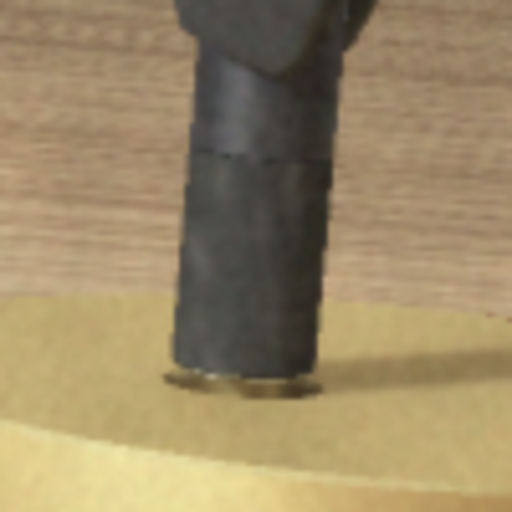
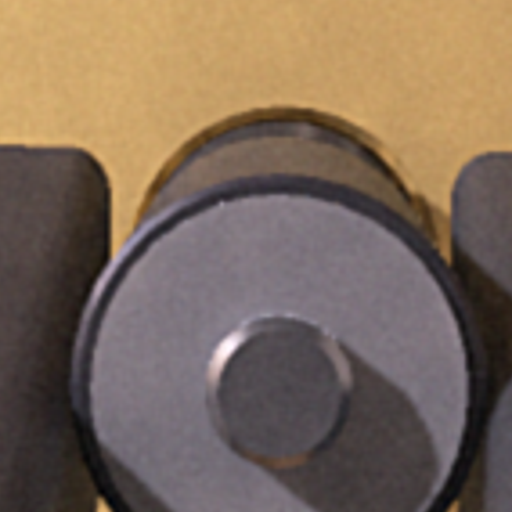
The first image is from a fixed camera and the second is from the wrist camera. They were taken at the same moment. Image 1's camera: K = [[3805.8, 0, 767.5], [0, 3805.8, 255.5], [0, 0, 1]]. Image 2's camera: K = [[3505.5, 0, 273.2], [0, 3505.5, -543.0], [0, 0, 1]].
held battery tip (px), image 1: (242, 368)
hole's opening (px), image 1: (243, 383)
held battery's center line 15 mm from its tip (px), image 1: (260, 165)
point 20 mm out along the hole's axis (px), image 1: (267, 112)
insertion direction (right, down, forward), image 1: [-0.10, 0.99, 0.13]
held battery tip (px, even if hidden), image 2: (280, 264)
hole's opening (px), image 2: (284, 265)
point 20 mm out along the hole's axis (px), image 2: (284, 309)
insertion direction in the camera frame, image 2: [0.00, 0.16, 0.99]
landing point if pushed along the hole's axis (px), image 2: (280, 262)
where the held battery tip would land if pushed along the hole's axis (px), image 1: (241, 383)

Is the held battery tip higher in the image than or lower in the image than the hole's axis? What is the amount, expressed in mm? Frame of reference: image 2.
higher, 0.1 mm
